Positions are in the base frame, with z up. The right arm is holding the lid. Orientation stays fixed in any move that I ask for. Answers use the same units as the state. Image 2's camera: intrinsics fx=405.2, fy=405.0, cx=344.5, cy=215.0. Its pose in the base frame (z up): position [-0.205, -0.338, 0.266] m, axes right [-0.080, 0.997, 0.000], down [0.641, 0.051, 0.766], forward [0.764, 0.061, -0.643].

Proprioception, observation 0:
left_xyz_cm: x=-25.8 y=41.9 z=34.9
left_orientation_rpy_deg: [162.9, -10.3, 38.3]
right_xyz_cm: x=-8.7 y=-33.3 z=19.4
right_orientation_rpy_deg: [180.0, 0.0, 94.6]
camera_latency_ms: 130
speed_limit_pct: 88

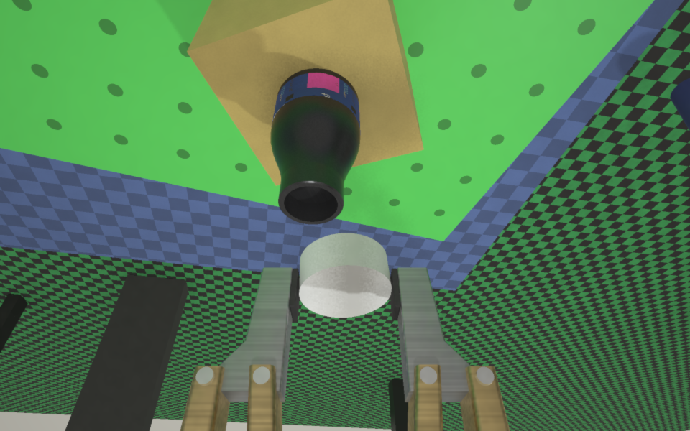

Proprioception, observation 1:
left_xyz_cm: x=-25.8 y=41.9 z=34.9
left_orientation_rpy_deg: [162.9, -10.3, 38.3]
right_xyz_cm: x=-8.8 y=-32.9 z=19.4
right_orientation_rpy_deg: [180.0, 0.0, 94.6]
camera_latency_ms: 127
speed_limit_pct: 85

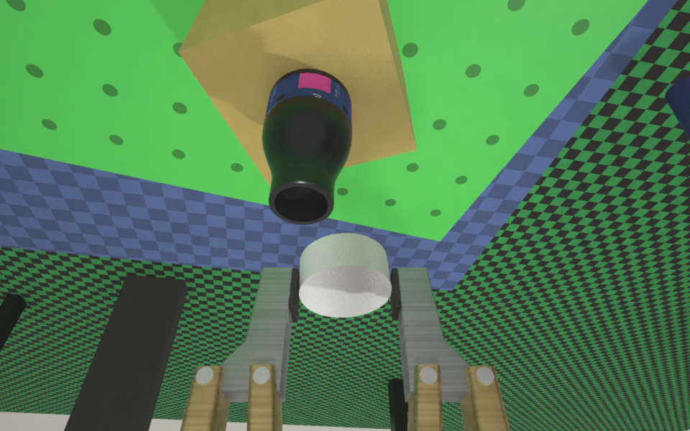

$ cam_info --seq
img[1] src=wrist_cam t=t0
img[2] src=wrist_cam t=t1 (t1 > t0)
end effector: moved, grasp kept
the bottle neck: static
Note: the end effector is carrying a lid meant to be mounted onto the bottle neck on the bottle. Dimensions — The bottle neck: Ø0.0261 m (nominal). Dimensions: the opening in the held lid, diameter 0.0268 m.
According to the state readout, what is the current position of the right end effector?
x=-8.8 y=-32.9 z=19.4

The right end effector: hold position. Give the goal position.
x=-8.8 y=-32.9 z=19.4
